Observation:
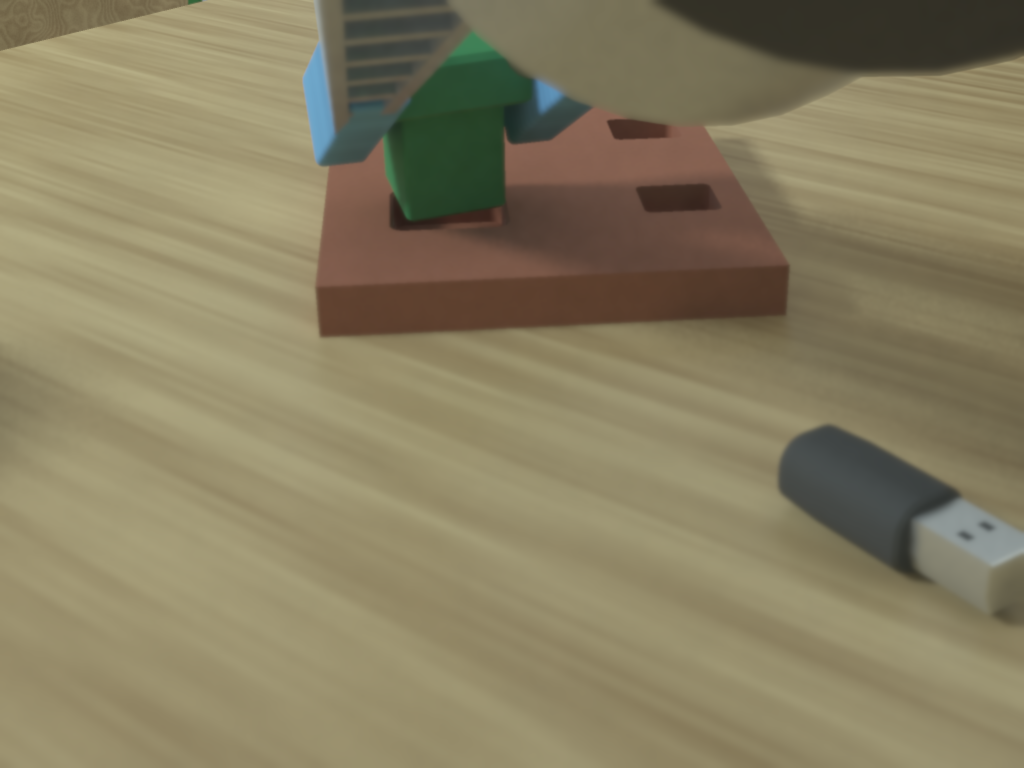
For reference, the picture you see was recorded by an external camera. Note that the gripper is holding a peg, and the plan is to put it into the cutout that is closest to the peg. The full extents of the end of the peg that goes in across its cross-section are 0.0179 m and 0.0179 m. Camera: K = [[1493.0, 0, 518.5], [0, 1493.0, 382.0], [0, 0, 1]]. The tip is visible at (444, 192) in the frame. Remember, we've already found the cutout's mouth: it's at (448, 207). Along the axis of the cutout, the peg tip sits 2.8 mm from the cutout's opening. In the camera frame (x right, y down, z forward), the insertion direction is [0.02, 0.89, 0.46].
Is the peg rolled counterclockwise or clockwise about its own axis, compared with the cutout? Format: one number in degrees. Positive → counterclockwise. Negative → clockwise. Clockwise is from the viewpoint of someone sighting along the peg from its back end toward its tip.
+13
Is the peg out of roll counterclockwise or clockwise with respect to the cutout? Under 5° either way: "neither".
Counterclockwise
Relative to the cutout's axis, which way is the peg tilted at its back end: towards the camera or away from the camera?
Towards
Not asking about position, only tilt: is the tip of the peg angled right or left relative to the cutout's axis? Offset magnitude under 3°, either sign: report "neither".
neither
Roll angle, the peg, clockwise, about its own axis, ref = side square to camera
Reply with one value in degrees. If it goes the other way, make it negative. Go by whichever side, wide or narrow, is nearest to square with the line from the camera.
-14
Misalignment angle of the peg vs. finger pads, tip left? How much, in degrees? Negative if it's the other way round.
-3
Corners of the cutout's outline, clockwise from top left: (392, 191), (500, 186), (507, 225), (393, 230)
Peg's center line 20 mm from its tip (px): (440, 89)
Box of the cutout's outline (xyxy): [392, 186, 507, 230]
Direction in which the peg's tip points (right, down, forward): [0.01, 0.80, 0.60]
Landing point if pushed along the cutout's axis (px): (445, 206)
